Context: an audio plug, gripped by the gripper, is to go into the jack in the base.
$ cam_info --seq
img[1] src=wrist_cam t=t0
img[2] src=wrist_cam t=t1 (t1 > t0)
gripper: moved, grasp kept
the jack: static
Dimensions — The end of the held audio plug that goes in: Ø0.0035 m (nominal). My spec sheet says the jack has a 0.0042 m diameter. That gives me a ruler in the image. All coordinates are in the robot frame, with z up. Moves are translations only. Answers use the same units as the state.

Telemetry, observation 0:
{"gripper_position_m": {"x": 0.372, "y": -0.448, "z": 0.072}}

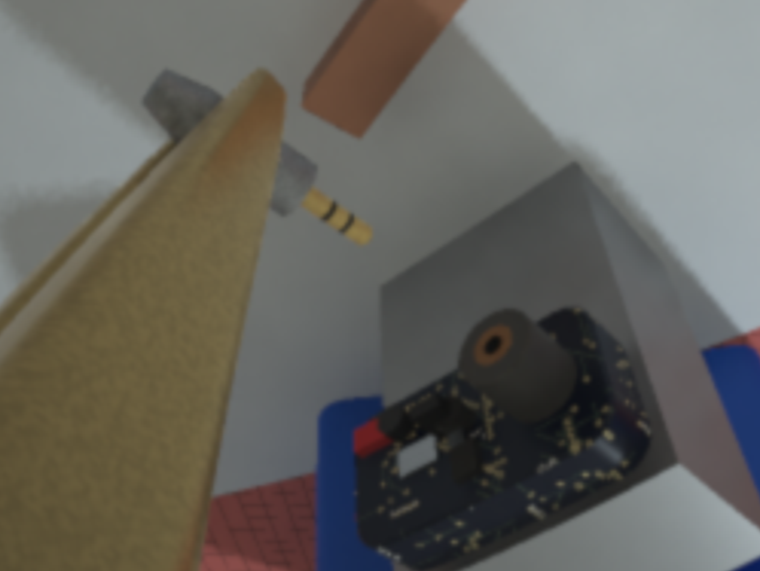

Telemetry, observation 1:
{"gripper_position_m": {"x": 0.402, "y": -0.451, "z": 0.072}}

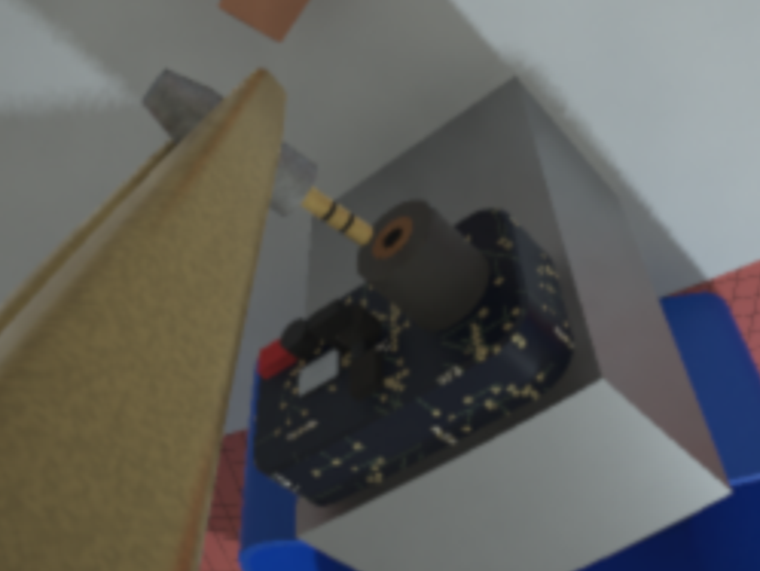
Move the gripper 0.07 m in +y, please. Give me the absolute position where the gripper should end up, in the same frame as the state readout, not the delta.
{"x": 0.402, "y": -0.381, "z": 0.072}
